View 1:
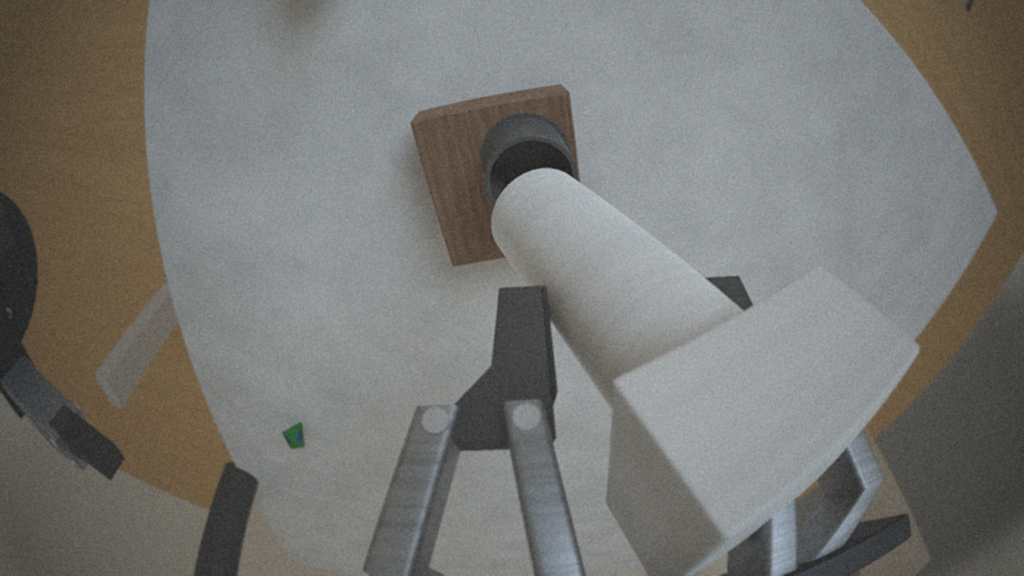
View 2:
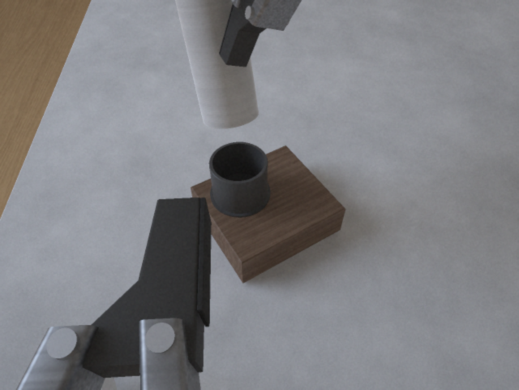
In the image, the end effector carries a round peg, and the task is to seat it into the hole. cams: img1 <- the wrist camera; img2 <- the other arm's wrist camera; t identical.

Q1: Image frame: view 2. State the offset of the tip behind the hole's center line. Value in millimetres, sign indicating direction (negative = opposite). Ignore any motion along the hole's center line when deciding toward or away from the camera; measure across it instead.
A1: -1.5
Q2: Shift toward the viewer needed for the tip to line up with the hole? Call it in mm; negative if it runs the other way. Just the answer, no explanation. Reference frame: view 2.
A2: -1.5
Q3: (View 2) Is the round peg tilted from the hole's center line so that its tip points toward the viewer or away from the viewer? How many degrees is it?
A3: Toward, 17 degrees
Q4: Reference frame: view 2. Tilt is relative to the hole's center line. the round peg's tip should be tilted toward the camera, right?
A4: no
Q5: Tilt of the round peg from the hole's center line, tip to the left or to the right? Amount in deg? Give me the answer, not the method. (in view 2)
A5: Right, 6 degrees
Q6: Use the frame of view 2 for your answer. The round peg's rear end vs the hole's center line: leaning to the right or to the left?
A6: Left
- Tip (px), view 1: [539, 216]
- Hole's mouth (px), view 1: [531, 180]
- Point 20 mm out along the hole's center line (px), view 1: [537, 203]
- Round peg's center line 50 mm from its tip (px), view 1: [641, 322]
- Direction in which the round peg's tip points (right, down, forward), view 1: [-0.35, -0.55, 0.76]
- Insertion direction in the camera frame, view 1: [-0.04, -0.60, 0.80]
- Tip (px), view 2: [231, 116]
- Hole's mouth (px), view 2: [238, 161]
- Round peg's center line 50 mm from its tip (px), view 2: [211, 14]
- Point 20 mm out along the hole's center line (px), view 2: [236, 136]
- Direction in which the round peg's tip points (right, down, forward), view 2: [0.13, 0.82, 0.55]
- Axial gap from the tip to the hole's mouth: 35.4 mm
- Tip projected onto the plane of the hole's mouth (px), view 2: [234, 163]
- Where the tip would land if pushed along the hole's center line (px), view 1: [529, 173]
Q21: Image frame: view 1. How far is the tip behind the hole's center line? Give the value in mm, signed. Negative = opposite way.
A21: -2.8
